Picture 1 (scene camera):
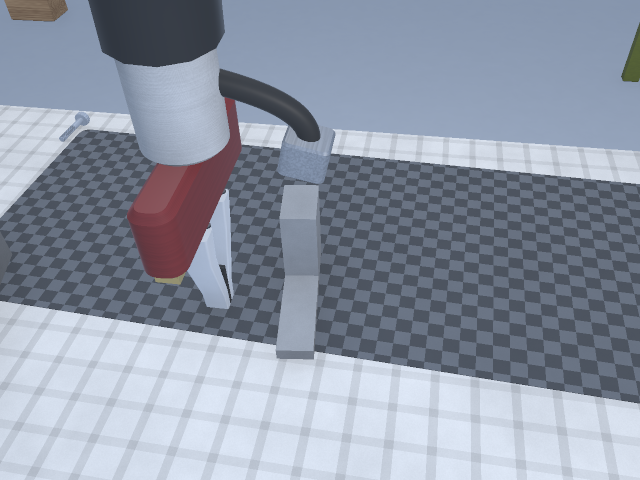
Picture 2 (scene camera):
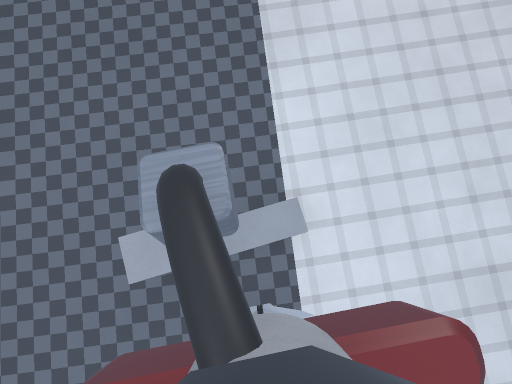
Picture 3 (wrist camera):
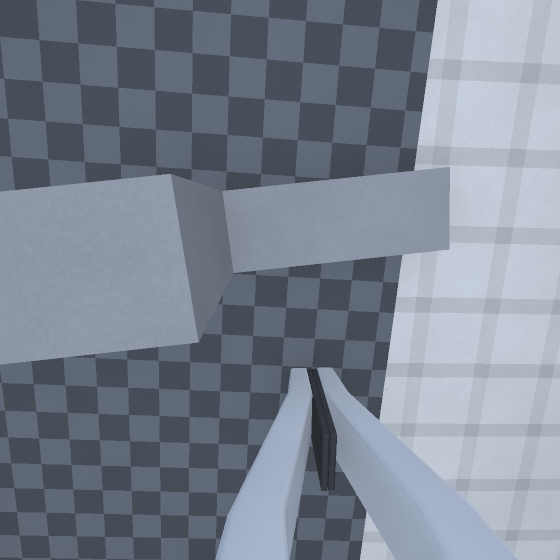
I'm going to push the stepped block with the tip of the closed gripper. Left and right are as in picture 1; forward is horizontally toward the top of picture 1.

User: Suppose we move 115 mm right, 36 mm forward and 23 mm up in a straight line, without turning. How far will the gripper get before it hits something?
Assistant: About 39 mm
